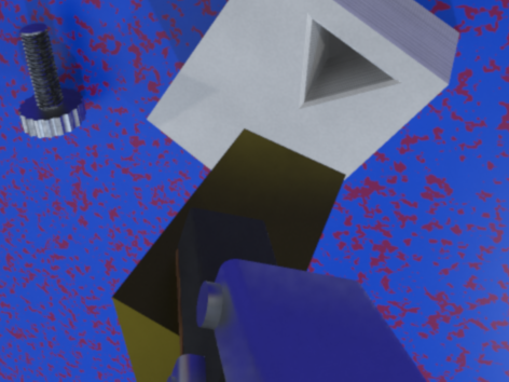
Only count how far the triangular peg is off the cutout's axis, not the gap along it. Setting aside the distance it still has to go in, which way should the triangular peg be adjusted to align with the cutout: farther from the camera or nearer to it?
Nearer
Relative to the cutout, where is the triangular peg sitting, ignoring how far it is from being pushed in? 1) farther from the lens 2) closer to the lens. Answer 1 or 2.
1
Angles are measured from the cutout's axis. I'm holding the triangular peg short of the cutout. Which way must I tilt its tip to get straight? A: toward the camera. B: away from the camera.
A
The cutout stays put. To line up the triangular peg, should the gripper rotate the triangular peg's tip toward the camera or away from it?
Rotate the tip 7.9° toward the camera.
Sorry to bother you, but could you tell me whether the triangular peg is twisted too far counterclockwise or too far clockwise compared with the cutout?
Counterclockwise
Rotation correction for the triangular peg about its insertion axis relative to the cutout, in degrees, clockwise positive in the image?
+17.6
